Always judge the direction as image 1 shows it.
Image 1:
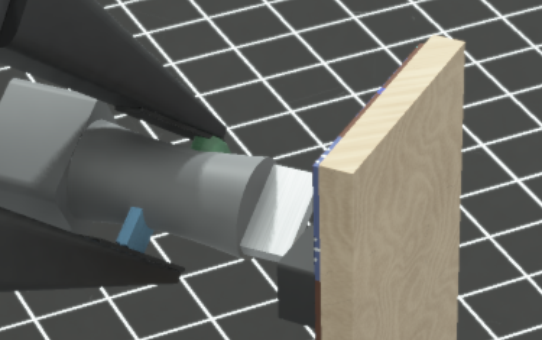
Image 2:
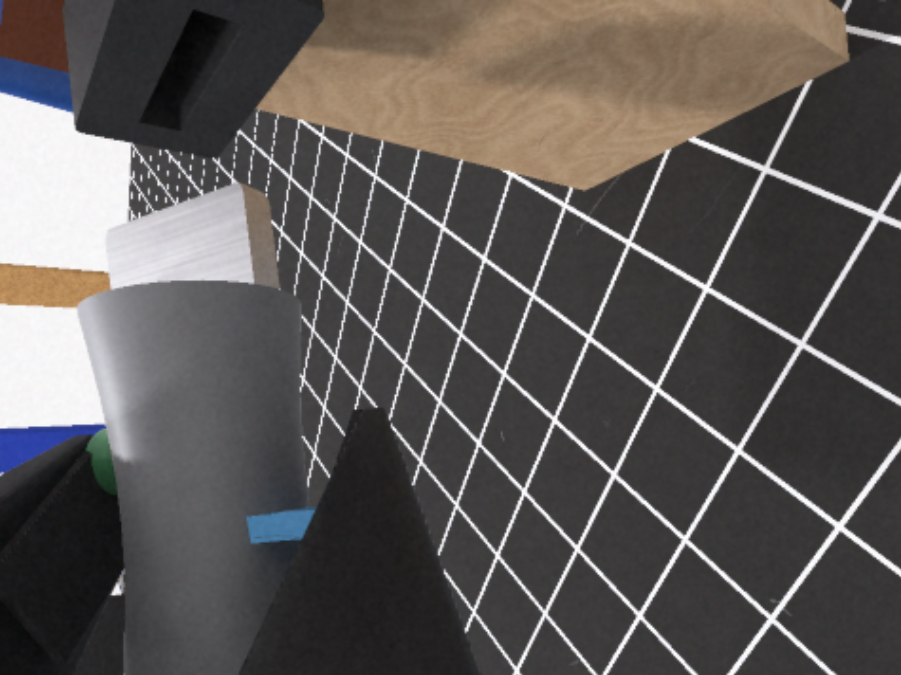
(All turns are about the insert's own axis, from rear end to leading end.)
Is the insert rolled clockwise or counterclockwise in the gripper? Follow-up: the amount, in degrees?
clockwise, 18.7°
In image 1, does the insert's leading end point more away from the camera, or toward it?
toward
